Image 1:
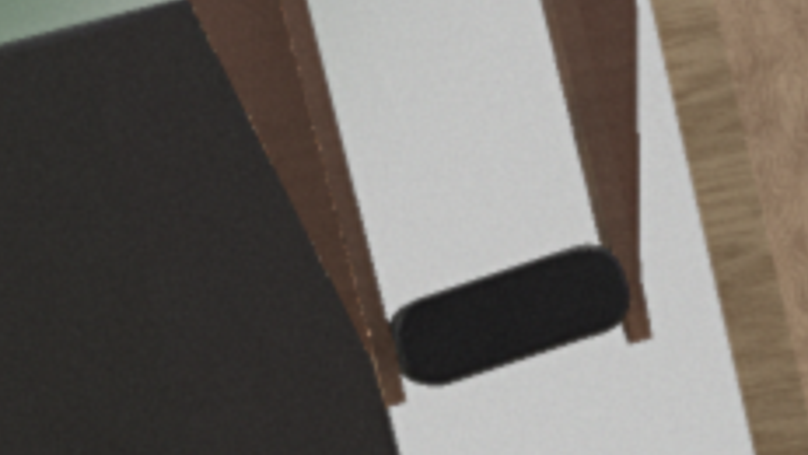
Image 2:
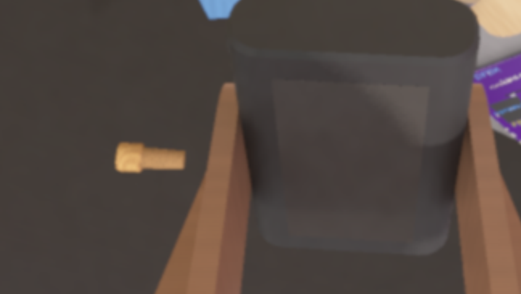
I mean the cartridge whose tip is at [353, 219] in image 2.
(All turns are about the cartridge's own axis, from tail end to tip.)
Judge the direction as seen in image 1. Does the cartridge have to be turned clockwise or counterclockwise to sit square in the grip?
clockwise

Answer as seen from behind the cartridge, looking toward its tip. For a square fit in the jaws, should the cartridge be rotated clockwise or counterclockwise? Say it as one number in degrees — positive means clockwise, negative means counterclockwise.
-4
